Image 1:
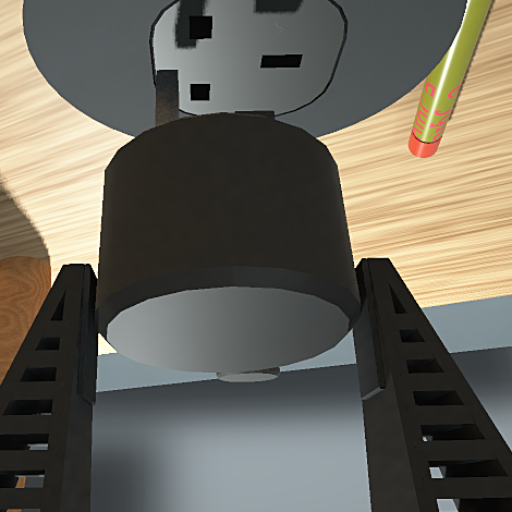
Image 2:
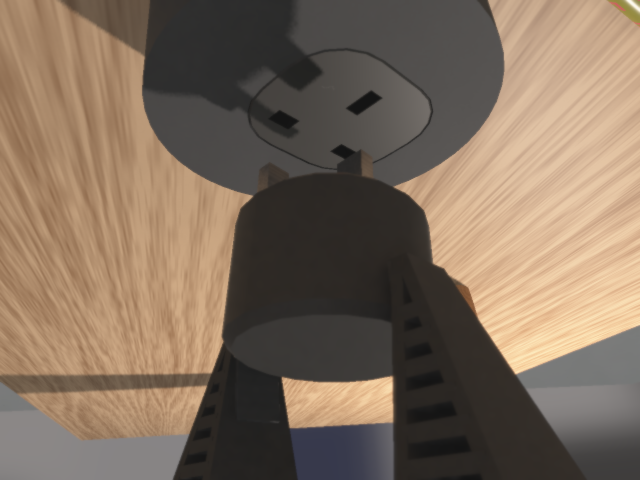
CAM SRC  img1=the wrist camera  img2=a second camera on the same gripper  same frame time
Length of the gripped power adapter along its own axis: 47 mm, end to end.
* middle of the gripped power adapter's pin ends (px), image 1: (216, 116)
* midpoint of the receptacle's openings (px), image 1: (245, 61)
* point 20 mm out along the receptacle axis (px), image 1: (250, 145)
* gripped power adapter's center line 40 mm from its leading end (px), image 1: (225, 298)
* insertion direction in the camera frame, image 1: [-0.02, -0.91, 0.40]
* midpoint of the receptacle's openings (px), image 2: (341, 118)
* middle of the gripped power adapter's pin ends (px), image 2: (332, 172)
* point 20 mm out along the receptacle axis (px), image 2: (350, 186)
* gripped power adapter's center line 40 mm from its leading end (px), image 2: (331, 322)
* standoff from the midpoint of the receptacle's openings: 12 mm
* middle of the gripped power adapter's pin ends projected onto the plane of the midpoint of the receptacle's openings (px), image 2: (328, 133)
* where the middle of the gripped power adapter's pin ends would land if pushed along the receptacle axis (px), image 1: (214, 67)

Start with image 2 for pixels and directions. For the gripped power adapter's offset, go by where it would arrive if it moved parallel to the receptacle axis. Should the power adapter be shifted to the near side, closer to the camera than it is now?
Yes

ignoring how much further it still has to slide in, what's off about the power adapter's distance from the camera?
it's too far

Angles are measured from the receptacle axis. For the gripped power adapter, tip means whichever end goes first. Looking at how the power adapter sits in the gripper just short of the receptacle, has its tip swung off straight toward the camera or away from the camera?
Its tip has swung 5.9° away from the camera.

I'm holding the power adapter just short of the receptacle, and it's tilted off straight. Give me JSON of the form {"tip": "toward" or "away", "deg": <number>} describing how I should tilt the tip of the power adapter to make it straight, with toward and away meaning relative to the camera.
{"tip": "toward", "deg": 5.9}

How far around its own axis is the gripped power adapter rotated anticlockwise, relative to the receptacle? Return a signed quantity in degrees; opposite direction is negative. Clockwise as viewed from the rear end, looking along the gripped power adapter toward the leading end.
0.3

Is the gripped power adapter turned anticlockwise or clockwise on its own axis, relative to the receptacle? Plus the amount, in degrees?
anticlockwise, 0.3°
